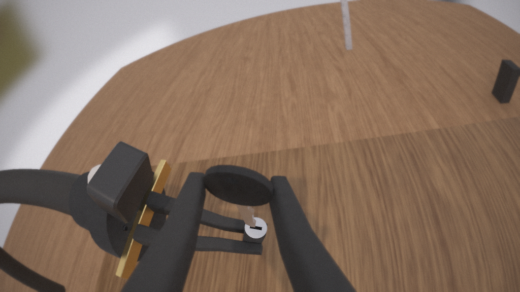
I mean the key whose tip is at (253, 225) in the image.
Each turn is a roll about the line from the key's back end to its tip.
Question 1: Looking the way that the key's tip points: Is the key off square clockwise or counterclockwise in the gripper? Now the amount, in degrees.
12° clockwise
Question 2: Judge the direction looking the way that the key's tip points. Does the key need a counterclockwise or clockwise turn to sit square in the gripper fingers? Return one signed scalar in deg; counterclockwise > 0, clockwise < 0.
12
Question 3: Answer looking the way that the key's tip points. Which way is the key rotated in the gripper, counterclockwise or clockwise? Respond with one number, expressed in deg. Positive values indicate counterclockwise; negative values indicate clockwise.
-12
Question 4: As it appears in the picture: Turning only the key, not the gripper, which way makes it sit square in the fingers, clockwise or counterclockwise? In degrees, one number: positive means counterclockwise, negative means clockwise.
12
